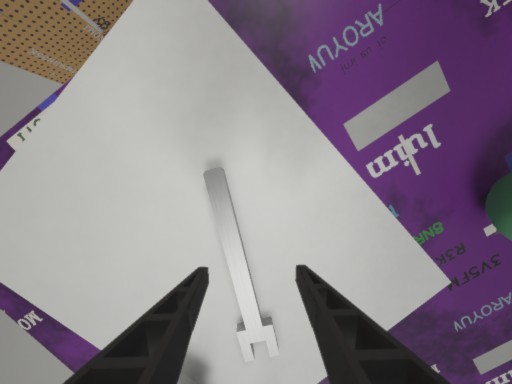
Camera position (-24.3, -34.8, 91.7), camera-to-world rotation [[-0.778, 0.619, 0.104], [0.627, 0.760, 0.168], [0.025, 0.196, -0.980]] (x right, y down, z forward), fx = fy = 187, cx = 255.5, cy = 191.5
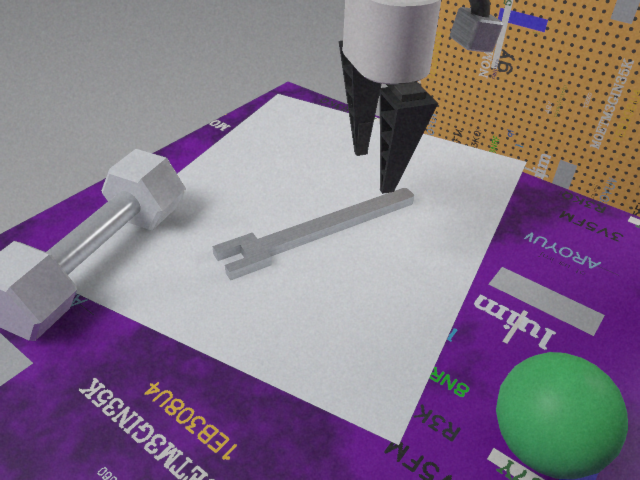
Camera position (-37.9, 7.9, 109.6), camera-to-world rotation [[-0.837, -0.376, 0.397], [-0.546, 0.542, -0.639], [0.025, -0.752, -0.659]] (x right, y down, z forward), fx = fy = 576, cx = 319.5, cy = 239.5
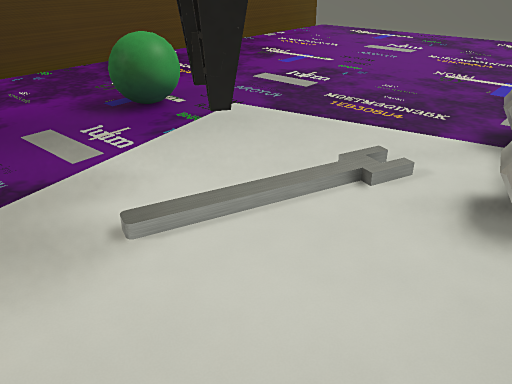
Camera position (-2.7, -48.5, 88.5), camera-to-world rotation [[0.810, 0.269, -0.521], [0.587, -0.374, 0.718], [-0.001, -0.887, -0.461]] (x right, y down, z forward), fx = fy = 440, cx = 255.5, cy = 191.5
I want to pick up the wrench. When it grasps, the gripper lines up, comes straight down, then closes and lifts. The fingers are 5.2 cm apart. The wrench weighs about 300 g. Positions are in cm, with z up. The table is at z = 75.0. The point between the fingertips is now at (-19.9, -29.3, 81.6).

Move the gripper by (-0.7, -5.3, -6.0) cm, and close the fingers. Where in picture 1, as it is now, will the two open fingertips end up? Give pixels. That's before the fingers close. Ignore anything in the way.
(188, 184) and (249, 183)

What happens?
It swings in the fingers, since they grip too far from its center of mass.

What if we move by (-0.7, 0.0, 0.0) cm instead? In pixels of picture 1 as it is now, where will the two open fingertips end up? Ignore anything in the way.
(218, 267) and (305, 265)

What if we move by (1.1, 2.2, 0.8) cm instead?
(216, 320) and (305, 318)

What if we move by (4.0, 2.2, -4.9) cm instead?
(203, 282) and (261, 281)

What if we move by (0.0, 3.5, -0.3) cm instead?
(246, 309) and (326, 307)
